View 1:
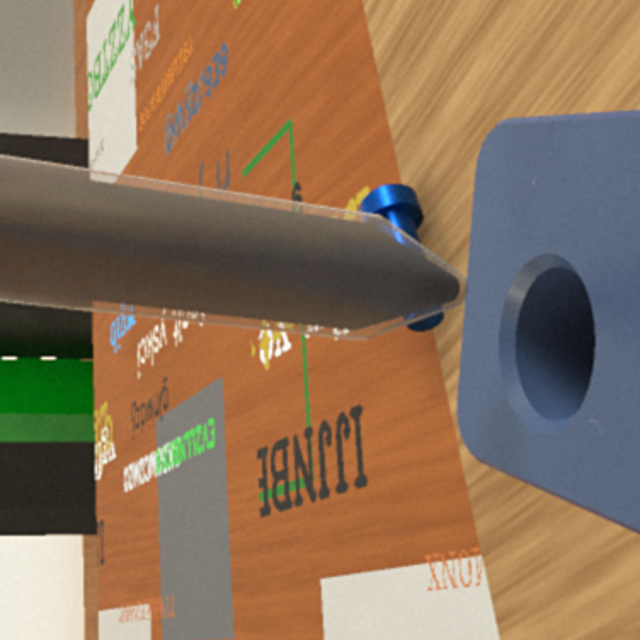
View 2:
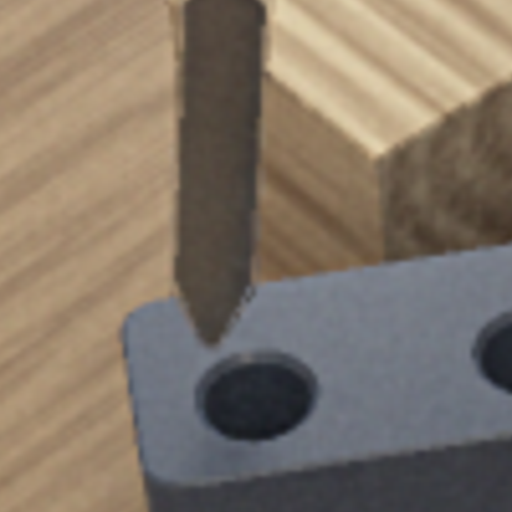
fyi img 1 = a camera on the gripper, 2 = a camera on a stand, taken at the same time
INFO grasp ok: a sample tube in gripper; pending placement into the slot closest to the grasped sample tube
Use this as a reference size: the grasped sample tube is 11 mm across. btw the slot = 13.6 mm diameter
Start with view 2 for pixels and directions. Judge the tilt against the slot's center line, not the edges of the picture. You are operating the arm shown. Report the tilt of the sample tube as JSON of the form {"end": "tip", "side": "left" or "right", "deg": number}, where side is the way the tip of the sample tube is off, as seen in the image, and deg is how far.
{"end": "tip", "side": "left", "deg": 8}
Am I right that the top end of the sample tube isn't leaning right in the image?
No
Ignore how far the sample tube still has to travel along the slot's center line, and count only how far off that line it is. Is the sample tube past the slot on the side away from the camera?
Yes
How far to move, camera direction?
3.9 mm toward the camera.
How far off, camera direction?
3.9 mm too far from the camera.
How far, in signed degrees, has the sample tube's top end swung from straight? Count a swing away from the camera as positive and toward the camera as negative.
+5°
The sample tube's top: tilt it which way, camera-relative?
Toward the camera.
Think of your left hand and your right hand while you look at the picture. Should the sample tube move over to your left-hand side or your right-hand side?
It should move over to the right-hand side.
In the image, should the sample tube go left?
No
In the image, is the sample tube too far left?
Yes
